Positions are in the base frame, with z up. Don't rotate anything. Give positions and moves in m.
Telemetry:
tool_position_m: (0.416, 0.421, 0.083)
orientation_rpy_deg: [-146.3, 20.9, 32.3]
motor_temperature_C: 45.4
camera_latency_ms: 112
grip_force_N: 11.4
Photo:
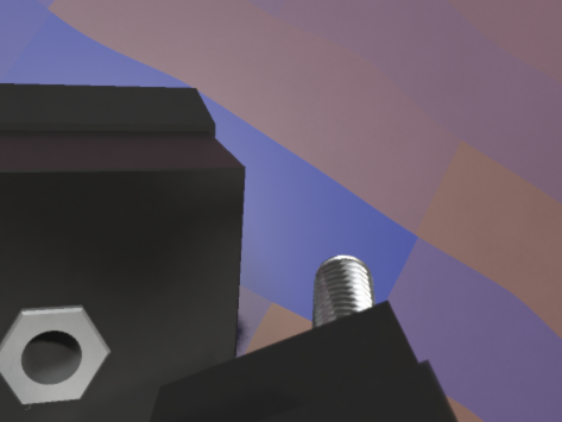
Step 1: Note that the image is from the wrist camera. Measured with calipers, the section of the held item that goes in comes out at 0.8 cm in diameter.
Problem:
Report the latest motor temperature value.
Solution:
45.4 C
